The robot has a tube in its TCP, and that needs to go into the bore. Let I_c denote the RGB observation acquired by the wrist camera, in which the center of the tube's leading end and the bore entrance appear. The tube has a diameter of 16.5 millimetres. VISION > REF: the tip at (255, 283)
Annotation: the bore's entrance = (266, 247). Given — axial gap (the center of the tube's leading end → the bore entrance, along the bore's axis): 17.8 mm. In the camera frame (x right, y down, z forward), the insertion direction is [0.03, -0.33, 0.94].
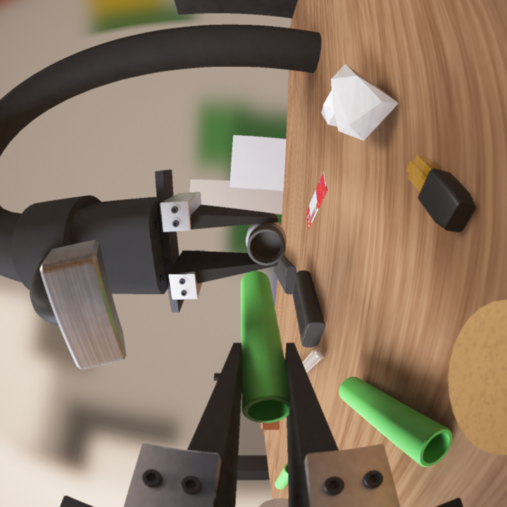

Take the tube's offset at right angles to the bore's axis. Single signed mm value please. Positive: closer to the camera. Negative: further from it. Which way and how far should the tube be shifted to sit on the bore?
15.6
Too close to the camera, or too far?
Too far.
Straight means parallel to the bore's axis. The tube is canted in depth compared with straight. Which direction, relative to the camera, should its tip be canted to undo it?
Away from the camera
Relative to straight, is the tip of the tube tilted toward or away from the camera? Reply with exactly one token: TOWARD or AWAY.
TOWARD
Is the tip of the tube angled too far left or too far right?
Too far left
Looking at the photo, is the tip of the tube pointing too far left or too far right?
It's pointing too far left.
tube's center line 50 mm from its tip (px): (261, 344)
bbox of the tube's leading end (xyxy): [240, 270, 269, 296]
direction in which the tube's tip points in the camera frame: [-0.04, -0.40, 0.91]
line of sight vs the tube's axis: 30.2°
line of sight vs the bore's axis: 18.3°
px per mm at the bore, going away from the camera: 1.6
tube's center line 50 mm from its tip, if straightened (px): (251, 337)
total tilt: 6.0°
